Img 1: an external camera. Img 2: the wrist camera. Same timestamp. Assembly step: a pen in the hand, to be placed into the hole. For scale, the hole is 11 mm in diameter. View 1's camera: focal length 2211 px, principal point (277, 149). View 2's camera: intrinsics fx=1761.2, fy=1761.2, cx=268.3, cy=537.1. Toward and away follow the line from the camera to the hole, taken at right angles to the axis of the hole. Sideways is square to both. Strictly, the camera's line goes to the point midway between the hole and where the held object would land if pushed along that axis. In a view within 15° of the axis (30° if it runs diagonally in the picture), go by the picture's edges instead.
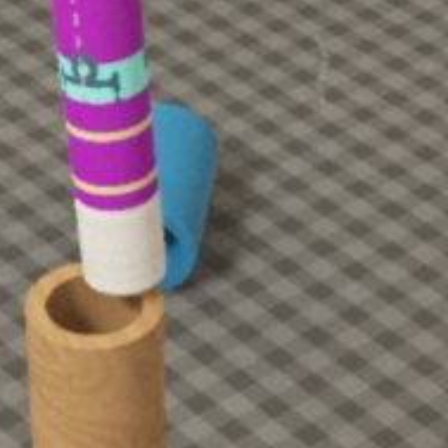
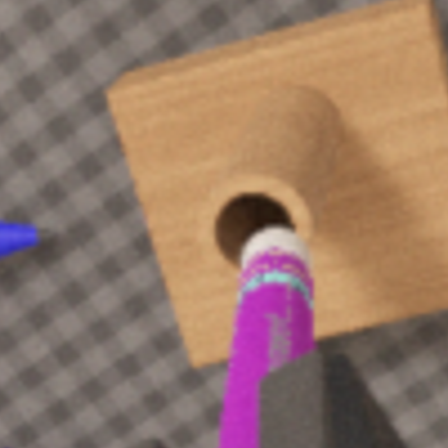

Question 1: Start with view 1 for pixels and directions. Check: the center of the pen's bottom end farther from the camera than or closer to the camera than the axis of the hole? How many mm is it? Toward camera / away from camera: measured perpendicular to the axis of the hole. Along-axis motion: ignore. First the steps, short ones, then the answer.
View 1: leading end at (126, 278), hole at (94, 304)
View 2: leading end at (277, 262), hole at (254, 232)
Let g be the gap along the axis, d the offset away from view 1's camera, and s the offset to the right in view 1
s ≈ 3.6 mm
In view 1 it looks 2.8 mm out along the axis: 0.77 g + 0.63 d - 0.01 s = 2.8
In view 2 it looks 4.4 mm across the axis (right is positive): 0.93 d + 0.36 s = 4.4
Solving: g = 1.0 mm, d = 3.3 mm
So: farther, 3.3 mm

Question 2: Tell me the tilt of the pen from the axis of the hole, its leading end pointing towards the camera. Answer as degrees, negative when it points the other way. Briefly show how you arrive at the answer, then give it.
Leading end at (126, 278)
30 mm back along its center line: (101, 42)
If it were straight, that would be at (120, 54)
The difference has a component of 14.3 px farther from the camera
At about 5.11 px/mm, that's 14.3 / 5.11 = 2.8 mm
Its rear end leans asin(2.8 / 30) = 5° that way, so its leading end points closer to the camera
So: 5

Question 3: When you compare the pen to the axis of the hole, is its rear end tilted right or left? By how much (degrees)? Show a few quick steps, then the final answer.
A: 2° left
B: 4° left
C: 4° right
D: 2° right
Leading end at (126, 278)
30 mm back along its center line: (101, 42)
If it were straight, that would be at (120, 54)
The difference has a component of 19.1 px left
At about 9.48 px/mm, that's 19.1 / 9.48 = 2.0 mm
Its rear end leans asin(2.0 / 30) = 4° that way, so its leading end points right
So: B

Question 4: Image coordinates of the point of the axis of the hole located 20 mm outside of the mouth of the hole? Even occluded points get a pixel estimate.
(89, 158)

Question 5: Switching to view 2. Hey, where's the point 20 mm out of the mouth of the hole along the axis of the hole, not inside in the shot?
(235, 276)

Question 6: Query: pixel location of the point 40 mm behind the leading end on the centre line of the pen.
(273, 343)

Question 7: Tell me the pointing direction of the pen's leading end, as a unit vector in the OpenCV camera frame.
[0.02, -0.37, 0.93]

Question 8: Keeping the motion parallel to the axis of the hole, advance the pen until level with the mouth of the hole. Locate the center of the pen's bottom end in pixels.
(277, 260)

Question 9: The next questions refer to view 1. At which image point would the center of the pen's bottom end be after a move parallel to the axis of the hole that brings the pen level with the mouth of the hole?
(126, 284)

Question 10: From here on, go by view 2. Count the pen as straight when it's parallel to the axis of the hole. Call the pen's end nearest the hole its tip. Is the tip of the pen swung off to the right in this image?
No.

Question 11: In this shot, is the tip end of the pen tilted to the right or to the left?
It's tilted to the left.
